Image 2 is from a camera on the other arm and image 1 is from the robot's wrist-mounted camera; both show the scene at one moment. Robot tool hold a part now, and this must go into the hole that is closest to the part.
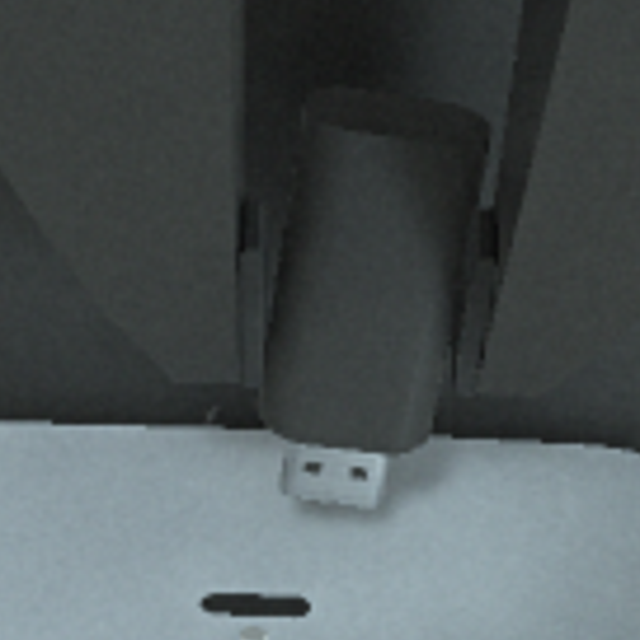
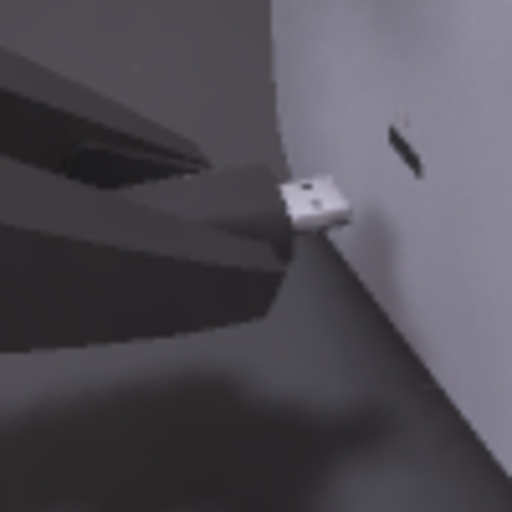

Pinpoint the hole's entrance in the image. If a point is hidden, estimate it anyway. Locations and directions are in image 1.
(255, 605)
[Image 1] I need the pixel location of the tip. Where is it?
(329, 496)
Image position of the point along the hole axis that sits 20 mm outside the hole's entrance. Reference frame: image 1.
(258, 386)
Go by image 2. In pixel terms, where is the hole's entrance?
(405, 151)
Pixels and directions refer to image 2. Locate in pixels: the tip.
(341, 199)
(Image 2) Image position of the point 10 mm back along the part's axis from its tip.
(252, 217)
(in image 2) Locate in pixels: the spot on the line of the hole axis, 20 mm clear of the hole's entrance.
(228, 199)
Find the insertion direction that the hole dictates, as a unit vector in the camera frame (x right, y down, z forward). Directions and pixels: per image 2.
[0.88, -0.23, 0.41]
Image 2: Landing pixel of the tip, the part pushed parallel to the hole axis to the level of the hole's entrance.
(386, 186)
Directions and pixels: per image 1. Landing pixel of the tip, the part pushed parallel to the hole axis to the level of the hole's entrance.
(327, 550)
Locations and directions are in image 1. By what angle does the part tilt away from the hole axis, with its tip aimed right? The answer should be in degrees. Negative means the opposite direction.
-7
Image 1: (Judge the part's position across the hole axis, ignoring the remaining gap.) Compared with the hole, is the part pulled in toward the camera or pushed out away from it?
Pushed out
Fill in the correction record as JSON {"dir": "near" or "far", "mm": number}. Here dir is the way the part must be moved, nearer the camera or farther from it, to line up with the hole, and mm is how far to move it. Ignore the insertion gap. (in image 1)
{"dir": "near", "mm": 7.8}
